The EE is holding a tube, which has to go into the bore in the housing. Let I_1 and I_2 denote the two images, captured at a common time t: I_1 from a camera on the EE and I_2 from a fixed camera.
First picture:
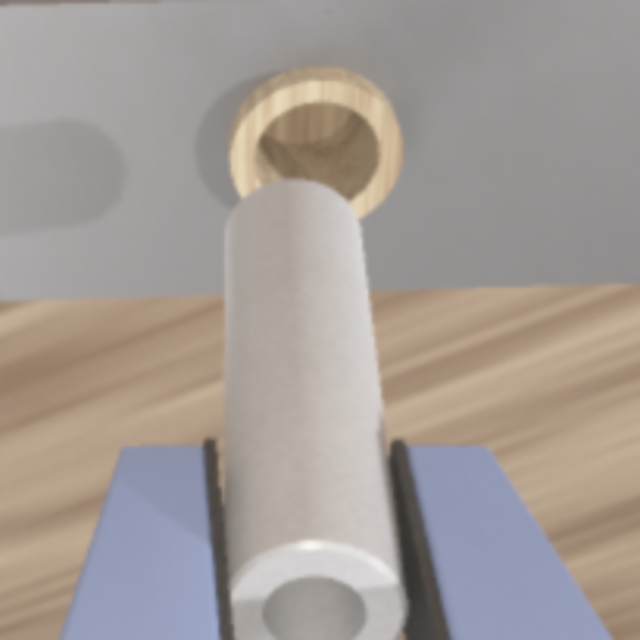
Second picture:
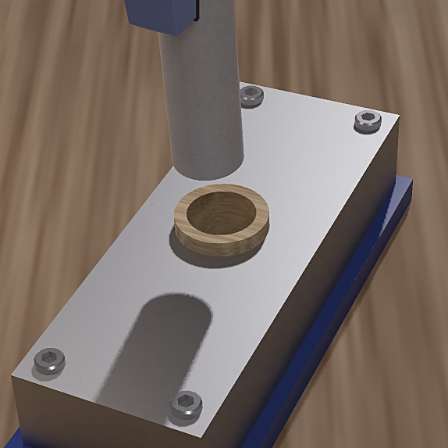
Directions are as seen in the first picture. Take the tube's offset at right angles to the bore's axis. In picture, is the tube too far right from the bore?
No

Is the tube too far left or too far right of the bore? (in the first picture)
left

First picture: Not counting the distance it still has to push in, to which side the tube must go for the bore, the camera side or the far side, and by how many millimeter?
To the far side, 1 mm.

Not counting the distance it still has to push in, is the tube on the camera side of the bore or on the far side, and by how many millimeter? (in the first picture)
On the camera side, 1 mm.

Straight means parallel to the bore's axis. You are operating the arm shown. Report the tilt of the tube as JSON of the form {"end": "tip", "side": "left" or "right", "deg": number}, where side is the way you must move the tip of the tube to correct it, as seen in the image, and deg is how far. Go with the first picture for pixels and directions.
{"end": "tip", "side": "left", "deg": 4}

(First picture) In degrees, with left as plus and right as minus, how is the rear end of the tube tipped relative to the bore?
+4°

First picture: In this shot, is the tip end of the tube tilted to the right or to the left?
It's tilted to the right.
